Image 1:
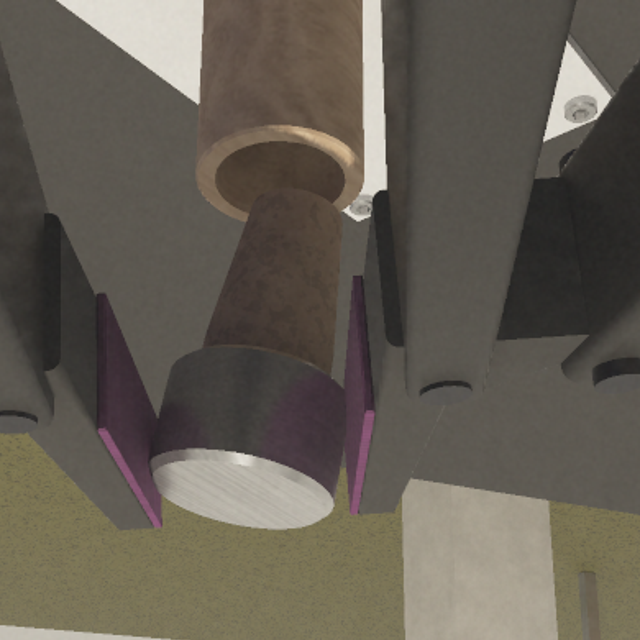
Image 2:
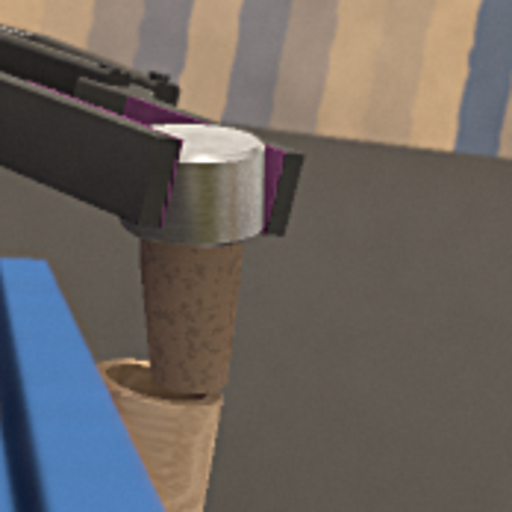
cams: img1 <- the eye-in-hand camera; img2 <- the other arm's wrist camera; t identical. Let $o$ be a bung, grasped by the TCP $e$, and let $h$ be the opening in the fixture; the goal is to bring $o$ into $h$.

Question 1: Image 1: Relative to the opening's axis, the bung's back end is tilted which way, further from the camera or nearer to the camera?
Nearer
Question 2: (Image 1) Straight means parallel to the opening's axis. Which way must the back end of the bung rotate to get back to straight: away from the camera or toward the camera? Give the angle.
Away from the camera, 3°
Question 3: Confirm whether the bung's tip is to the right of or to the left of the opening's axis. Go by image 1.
Right
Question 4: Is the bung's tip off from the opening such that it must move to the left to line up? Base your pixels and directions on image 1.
Yes
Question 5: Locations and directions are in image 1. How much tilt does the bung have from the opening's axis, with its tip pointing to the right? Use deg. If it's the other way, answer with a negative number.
+10
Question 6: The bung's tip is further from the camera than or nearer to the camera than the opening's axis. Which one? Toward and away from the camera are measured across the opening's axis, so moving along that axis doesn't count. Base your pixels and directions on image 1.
Further
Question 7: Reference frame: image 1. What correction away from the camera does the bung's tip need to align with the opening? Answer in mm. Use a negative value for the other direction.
-5
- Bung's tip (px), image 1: [296, 218]
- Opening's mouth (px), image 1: [280, 182]
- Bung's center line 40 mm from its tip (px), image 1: [243, 472]
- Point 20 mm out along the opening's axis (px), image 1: [277, 310]
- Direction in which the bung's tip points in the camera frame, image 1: [0.18, -0.92, 0.35]
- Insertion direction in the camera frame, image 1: [0.02, -0.95, 0.31]
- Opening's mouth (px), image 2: [156, 382]
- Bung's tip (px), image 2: [189, 378]
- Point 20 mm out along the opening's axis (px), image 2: [175, 274]
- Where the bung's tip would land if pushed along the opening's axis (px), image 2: [186, 391]
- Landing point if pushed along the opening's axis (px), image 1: [297, 203]
